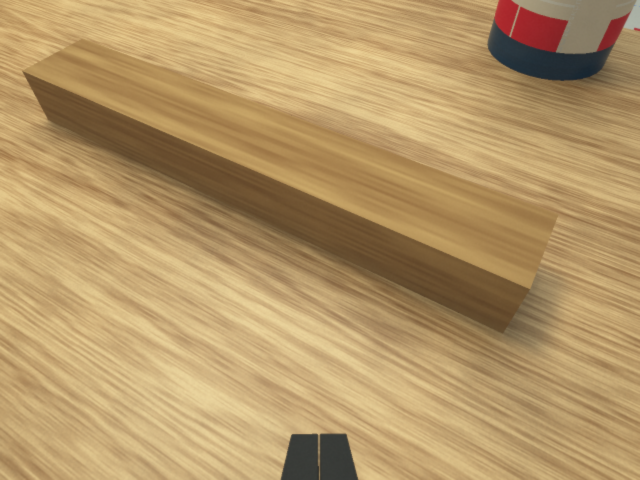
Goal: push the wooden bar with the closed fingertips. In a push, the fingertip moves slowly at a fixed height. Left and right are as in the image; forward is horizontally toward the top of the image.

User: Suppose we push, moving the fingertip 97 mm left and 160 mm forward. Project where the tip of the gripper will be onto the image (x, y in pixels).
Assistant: (103, 79)

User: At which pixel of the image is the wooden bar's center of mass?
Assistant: (252, 157)

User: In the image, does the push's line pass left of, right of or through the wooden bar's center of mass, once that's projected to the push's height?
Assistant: Left of it

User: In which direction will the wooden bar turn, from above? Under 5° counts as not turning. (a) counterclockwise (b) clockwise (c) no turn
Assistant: b
